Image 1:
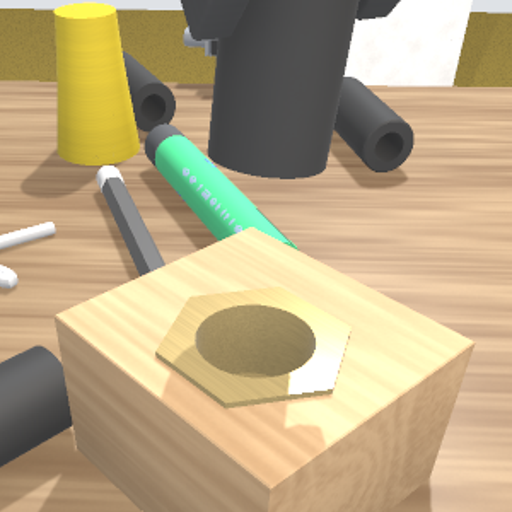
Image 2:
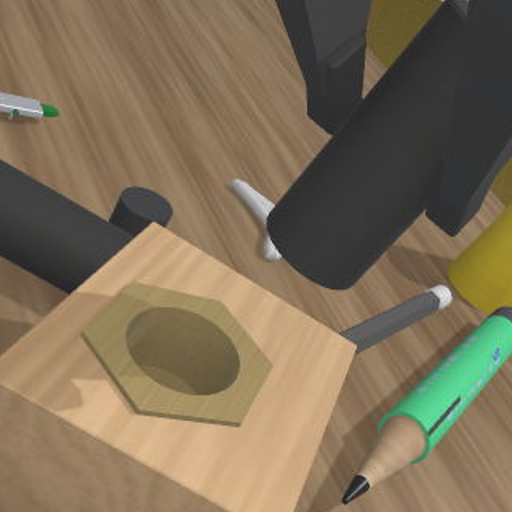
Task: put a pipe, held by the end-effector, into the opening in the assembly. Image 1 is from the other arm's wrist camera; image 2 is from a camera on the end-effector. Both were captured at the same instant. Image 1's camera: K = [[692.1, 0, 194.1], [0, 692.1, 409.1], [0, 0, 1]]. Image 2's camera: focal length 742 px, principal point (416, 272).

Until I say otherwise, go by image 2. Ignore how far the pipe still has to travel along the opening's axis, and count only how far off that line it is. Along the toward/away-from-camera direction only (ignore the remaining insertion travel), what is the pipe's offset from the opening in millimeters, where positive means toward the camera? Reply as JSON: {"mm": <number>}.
{"mm": -10}
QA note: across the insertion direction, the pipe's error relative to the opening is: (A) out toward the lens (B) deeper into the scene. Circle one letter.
B
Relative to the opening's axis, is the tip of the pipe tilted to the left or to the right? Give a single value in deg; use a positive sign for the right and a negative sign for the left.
-8
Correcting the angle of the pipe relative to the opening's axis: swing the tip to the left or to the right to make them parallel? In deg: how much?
8° right
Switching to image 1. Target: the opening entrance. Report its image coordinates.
(255, 339)
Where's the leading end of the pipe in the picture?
(266, 158)
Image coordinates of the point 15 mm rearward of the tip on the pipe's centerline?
(279, 68)
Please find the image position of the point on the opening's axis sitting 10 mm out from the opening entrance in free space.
(258, 295)
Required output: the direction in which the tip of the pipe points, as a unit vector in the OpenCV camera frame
[-0.09, 0.80, 0.60]
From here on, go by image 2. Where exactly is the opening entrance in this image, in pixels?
(185, 349)
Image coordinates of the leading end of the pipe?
(313, 247)
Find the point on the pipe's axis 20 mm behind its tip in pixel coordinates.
(375, 177)
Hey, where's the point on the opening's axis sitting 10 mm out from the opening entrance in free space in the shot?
(205, 315)
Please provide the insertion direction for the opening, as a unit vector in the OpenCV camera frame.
[-0.53, 0.71, 0.45]
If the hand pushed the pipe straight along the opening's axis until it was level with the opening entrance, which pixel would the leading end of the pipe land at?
(247, 349)
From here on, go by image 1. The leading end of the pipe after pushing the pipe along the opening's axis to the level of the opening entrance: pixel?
(257, 297)
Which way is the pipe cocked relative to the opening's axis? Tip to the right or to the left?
left
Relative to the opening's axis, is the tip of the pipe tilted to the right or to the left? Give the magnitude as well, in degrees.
5° left
